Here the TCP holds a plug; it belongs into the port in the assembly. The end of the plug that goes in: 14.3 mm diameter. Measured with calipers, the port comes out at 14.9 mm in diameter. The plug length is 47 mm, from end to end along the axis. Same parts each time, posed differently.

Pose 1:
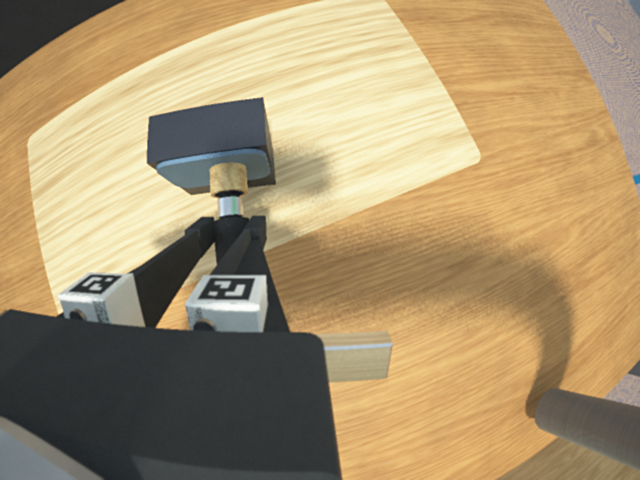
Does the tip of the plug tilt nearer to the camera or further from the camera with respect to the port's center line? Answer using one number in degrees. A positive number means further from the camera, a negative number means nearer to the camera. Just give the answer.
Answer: 0
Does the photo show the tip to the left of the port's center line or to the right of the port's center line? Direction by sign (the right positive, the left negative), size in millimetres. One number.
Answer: 0.0
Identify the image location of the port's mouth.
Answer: (229, 194)
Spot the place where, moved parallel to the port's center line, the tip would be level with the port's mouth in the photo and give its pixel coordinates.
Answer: (229, 194)

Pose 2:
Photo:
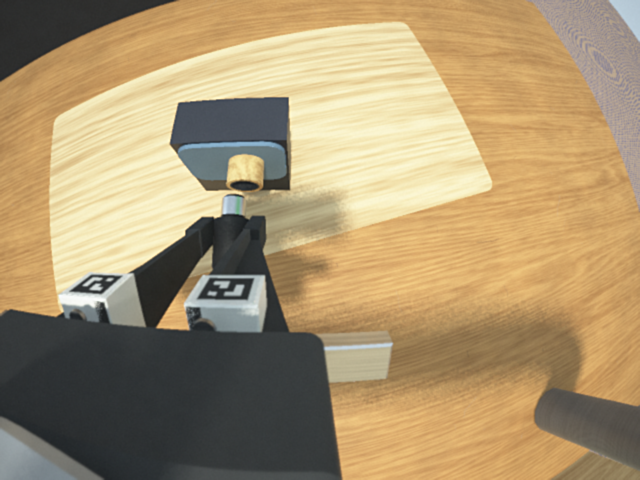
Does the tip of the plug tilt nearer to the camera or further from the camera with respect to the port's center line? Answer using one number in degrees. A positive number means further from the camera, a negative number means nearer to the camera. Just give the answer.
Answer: -2
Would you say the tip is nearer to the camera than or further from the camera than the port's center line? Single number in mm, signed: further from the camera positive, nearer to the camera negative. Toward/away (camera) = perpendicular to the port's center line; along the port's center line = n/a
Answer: -1.4
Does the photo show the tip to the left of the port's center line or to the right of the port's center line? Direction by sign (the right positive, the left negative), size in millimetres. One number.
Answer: -5.3
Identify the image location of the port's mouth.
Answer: (244, 186)
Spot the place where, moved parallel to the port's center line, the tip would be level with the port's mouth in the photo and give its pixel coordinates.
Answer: (235, 184)

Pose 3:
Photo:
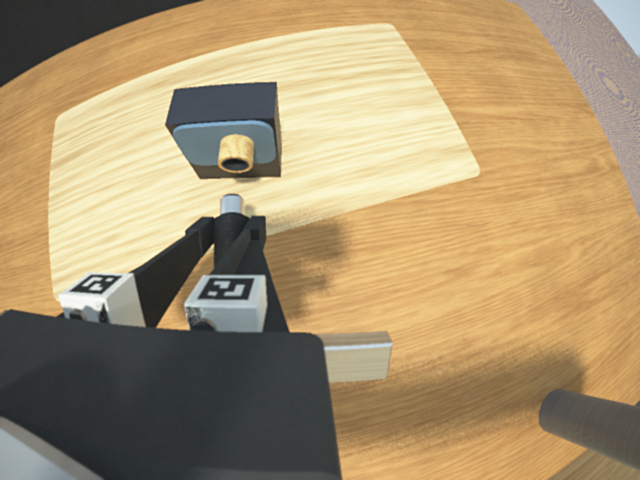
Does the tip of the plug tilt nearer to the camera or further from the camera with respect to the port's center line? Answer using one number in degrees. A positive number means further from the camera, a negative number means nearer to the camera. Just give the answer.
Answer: 1
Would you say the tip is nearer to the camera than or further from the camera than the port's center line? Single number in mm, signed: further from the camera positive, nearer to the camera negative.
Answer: -2.7
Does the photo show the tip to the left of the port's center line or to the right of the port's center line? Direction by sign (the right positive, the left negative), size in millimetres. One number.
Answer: -0.3
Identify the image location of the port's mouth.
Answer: (235, 164)
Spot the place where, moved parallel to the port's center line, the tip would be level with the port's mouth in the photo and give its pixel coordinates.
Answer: (234, 162)
